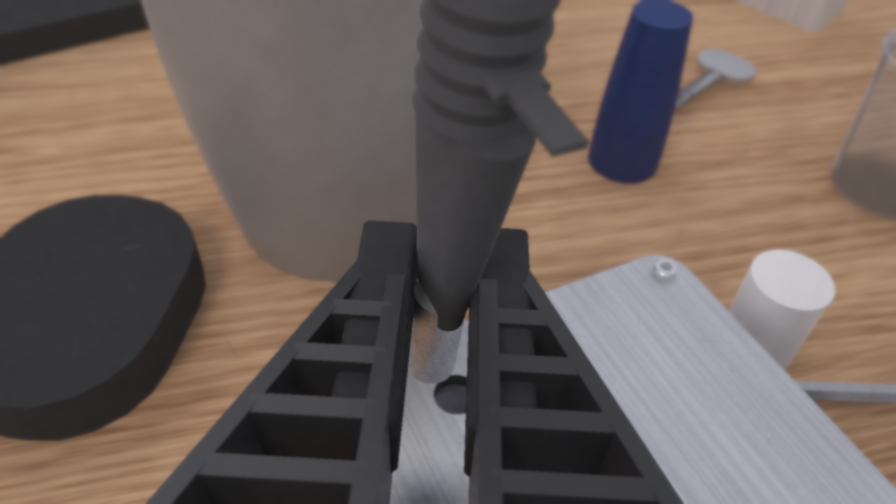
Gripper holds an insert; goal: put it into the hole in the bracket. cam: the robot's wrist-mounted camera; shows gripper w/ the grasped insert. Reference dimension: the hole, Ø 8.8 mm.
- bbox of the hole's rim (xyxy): [433, 374, 479, 414]
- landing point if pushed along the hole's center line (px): (428, 433)
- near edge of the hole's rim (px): (455, 414)
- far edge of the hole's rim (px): (457, 374)
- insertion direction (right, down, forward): [-0.03, 0.69, 0.72]
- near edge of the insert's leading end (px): (428, 384)
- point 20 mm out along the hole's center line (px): (461, 330)
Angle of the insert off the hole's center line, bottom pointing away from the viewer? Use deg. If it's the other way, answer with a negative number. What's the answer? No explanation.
2
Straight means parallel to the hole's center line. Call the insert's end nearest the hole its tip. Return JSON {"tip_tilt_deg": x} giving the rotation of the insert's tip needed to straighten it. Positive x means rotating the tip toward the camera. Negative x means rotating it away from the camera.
{"tip_tilt_deg": 2}
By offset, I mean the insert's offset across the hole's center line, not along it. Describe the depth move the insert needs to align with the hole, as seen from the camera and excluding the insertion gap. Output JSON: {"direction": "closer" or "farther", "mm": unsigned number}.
{"direction": "farther", "mm": 9}
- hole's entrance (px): (456, 394)
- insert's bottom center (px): (430, 363)
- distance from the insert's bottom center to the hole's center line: 10 mm
